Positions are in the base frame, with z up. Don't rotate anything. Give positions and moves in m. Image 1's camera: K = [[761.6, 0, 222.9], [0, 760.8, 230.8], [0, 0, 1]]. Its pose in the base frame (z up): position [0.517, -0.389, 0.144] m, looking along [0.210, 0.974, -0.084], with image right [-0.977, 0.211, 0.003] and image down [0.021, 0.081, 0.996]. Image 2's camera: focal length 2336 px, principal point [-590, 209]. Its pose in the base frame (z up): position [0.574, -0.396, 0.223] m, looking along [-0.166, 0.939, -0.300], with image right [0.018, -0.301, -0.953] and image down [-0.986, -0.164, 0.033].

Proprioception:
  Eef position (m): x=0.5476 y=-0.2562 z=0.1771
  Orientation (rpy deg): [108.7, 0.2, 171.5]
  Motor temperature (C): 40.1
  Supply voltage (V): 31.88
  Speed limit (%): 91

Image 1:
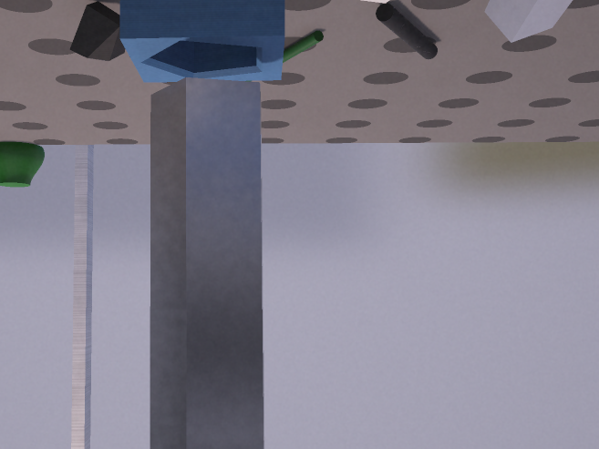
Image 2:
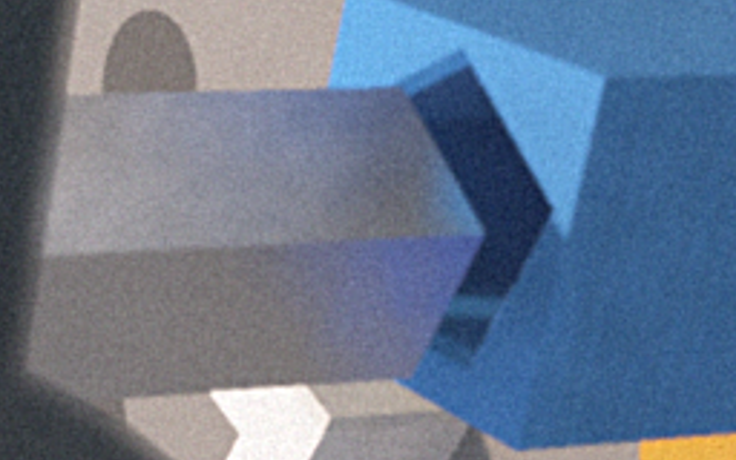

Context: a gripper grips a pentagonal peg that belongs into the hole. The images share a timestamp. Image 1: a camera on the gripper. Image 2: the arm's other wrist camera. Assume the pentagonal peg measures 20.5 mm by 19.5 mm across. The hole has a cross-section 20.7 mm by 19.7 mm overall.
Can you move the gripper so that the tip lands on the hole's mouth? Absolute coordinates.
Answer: x=0.5488 y=-0.2540 z=0.1705
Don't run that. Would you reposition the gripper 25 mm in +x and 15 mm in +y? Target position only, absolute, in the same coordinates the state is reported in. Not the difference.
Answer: x=0.5726 y=-0.2412 z=0.1771
